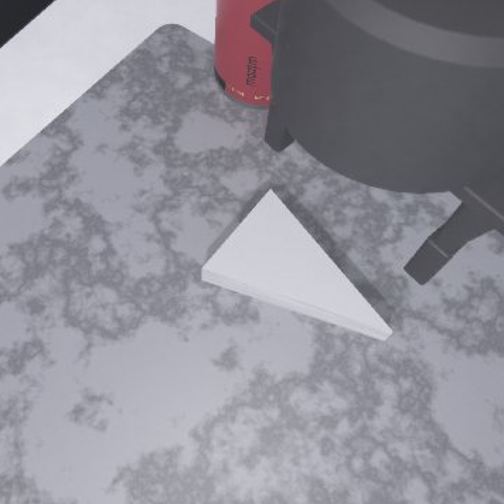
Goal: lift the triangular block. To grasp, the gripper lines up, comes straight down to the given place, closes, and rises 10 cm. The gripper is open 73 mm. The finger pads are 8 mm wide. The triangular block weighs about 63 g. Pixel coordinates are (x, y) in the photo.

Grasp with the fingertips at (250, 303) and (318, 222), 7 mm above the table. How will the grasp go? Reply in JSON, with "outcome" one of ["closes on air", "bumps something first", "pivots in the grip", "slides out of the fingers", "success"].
{"outcome": "success"}
